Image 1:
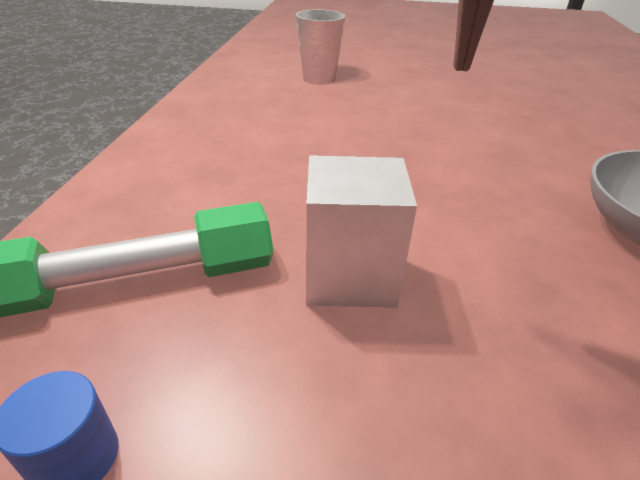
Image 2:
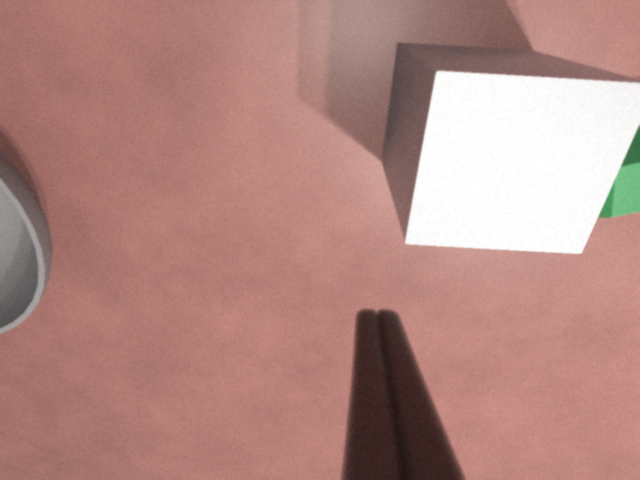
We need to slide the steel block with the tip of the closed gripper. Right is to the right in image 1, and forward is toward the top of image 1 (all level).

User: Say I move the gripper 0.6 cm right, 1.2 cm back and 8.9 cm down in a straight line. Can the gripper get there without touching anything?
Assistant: Yes.
